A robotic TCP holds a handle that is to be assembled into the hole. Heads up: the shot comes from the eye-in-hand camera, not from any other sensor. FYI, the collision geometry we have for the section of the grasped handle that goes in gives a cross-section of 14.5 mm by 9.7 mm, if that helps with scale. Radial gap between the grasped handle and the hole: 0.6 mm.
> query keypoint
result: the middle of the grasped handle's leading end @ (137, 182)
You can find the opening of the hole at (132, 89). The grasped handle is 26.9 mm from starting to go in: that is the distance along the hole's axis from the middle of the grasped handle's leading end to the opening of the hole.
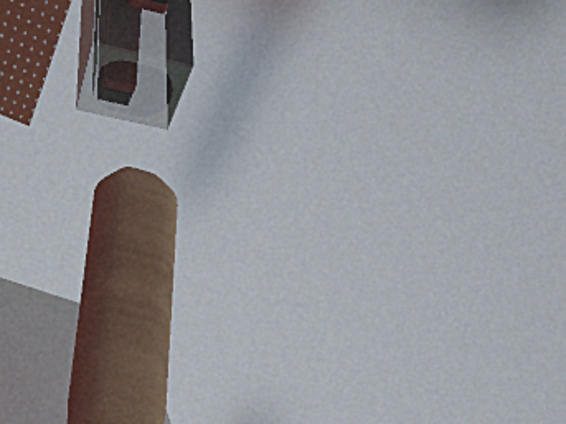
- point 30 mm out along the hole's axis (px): (131, 209)
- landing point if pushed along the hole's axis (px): (137, 75)
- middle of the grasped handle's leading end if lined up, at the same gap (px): (132, 195)
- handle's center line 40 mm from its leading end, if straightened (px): (136, 384)
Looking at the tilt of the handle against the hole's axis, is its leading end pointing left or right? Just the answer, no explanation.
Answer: right
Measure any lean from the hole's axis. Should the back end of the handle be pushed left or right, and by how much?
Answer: Right, 4°
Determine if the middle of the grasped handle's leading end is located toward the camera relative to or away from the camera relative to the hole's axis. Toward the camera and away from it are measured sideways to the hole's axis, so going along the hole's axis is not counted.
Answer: toward
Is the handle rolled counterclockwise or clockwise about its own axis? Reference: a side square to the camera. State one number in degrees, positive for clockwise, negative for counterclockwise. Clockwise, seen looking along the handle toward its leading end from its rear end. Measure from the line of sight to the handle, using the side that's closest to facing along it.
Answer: +16
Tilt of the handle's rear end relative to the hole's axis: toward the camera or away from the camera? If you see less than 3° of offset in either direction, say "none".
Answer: none
